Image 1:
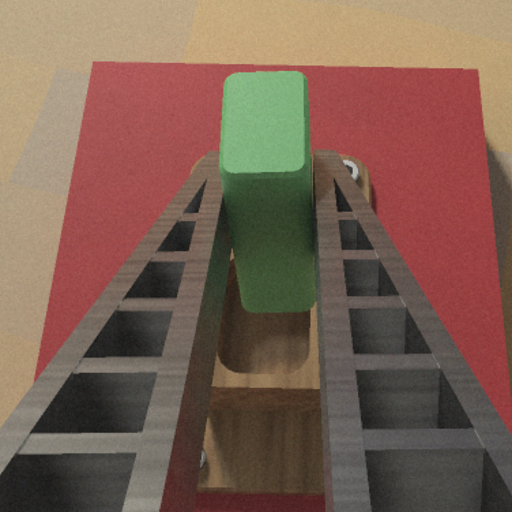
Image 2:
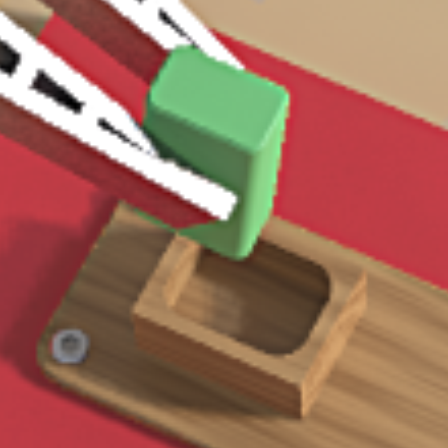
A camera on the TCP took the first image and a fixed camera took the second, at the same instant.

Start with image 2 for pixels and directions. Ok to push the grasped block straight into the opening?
No. Swing the grasped block's top 6° left, pivoting on its tip. Move the grasped block 5.5 mm right. Then push it straight in.
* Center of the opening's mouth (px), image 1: (265, 311)
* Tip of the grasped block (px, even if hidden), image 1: (279, 262)
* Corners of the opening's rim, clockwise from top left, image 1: (224, 253), (311, 255), (309, 374), (214, 372)
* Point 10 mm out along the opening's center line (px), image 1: (263, 289)
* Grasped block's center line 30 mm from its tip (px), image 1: (267, 144)
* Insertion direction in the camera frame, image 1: [-0.01, 0.58, 0.82]
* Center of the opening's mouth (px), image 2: (248, 289)
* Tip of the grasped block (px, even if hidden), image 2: (203, 207)
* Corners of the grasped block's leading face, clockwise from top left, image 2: (166, 155), (271, 203), (241, 260), (134, 212)
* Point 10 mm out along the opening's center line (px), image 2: (246, 260)
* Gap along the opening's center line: 29.7 mm
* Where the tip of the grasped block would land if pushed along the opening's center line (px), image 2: (213, 296)
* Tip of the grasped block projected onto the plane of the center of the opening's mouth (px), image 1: (282, 334)
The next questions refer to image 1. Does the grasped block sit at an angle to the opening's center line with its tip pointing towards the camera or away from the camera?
Towards
